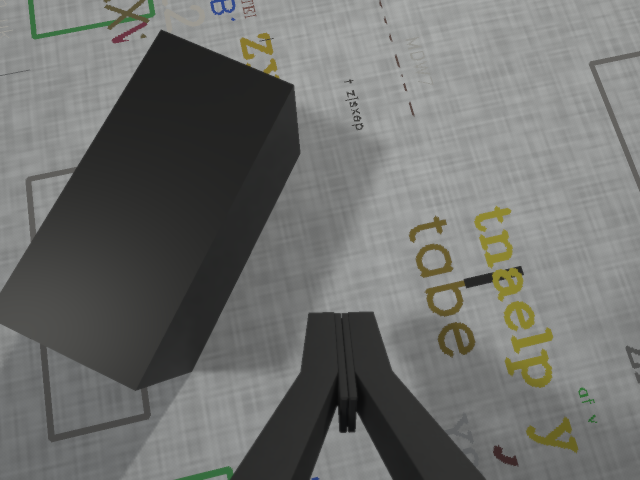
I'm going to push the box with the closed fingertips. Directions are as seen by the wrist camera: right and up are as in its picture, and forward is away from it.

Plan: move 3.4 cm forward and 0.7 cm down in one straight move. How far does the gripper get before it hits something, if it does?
All the way

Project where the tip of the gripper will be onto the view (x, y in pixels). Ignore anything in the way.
[336, 328]

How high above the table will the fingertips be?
1.3 cm
